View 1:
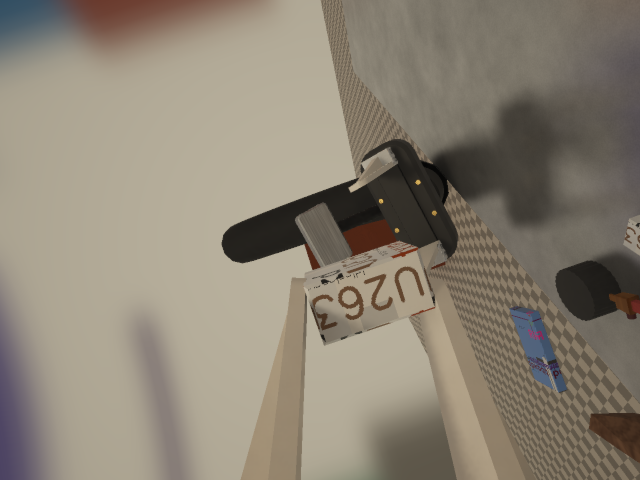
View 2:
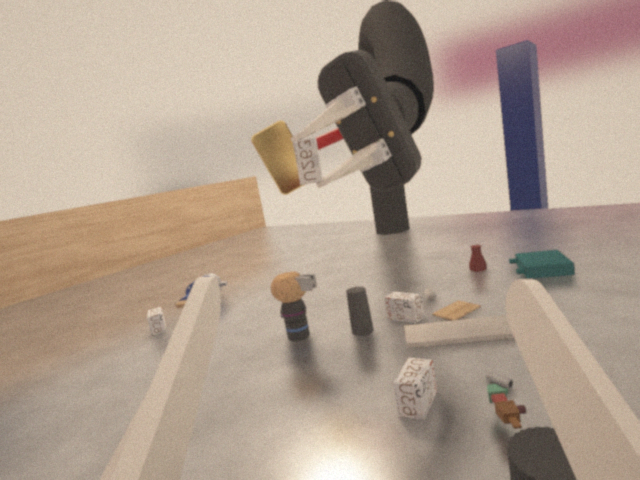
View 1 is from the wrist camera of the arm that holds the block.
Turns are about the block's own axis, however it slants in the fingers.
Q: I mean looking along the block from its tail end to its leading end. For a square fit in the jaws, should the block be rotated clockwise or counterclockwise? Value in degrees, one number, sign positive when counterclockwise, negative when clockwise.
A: -19.2
